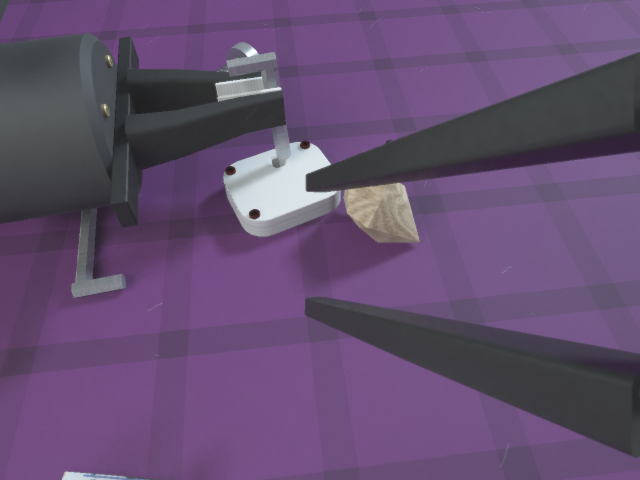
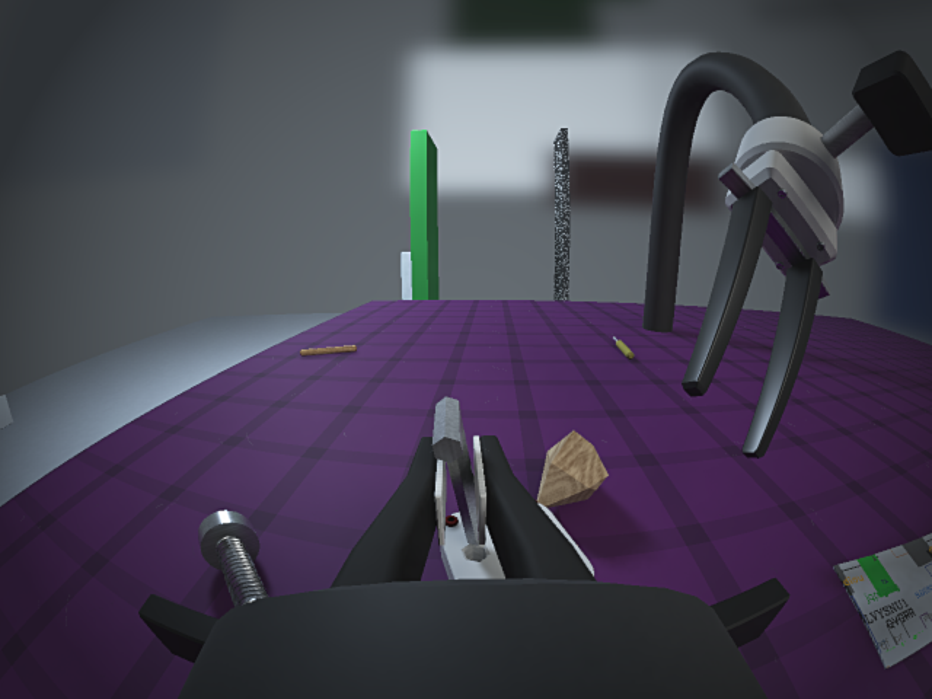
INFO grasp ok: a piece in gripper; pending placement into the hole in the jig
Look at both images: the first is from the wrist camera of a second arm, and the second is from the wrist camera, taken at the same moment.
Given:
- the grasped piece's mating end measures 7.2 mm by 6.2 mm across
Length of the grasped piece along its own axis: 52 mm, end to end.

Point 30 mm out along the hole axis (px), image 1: (272,111)
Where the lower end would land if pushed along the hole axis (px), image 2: (477,545)

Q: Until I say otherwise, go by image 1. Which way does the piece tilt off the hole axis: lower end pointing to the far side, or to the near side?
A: Near side
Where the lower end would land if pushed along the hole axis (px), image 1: (284,161)

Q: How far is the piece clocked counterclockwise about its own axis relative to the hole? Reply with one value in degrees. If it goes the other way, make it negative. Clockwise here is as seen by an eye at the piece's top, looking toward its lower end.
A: -14.1
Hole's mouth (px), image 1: (277,161)
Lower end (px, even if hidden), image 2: (477,538)
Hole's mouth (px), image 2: (475,552)

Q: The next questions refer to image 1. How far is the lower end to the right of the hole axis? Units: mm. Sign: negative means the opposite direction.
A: +3.4

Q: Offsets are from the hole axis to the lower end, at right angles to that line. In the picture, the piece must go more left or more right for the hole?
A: More left
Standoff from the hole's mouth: 3.1 mm
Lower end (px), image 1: (284,156)
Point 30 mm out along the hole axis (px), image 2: (475,480)

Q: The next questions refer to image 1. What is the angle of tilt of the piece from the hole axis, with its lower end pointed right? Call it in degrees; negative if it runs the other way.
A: +3.5

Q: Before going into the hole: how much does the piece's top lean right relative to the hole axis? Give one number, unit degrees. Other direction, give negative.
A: -3.5
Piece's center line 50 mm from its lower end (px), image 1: (266,57)
